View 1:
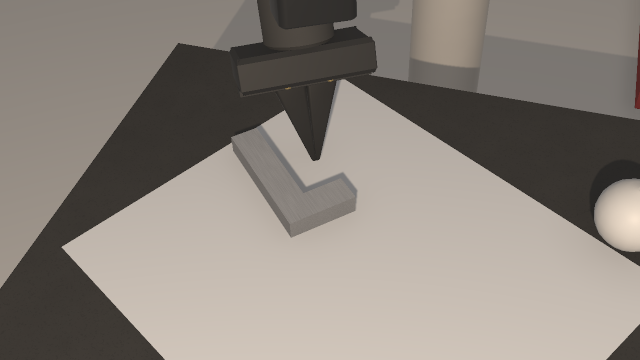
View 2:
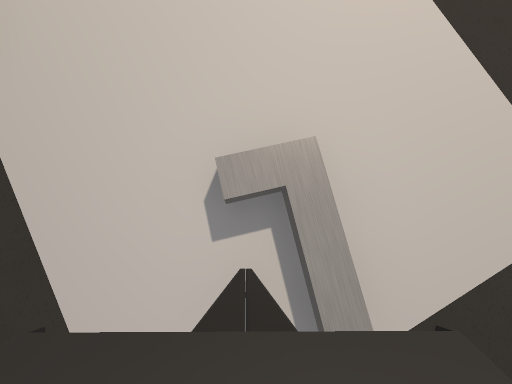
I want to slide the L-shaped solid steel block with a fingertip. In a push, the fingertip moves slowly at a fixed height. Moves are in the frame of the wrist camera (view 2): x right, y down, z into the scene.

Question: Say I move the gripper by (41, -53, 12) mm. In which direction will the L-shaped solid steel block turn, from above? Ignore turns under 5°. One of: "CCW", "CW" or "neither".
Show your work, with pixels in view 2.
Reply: The push goes from (245, 272) to (316, 175).
In view 2, it goes mostly up.
The center of mass is at (302, 224).
The push's line passes left of the center of mass.
Pushing up, left of the center of mass, turns it clockwise.
Answer: CW

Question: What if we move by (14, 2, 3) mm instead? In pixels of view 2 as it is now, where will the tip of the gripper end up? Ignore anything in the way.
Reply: (271, 273)

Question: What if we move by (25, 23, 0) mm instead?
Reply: (291, 315)
